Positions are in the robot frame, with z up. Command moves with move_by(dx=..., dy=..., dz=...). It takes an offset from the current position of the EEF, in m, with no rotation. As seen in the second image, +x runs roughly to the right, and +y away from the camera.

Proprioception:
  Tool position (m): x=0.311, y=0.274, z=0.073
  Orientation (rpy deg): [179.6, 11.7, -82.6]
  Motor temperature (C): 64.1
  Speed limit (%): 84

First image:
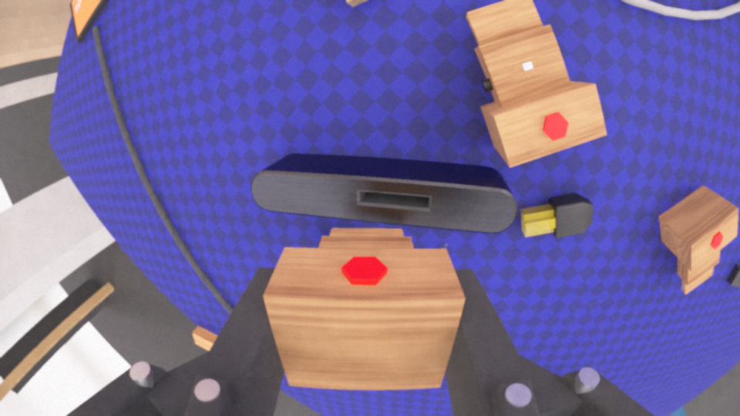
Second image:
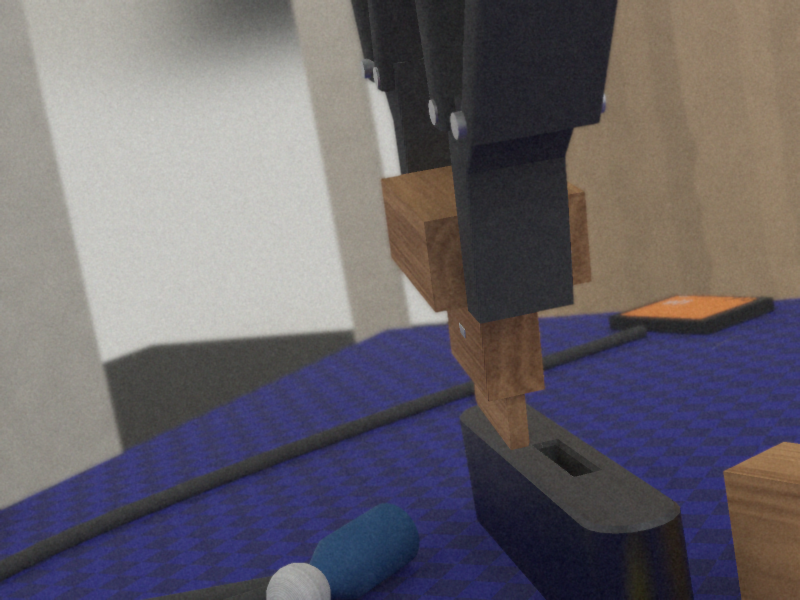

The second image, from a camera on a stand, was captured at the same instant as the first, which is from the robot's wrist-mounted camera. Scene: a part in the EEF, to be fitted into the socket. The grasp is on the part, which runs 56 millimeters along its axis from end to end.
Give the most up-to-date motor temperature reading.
64.1 C
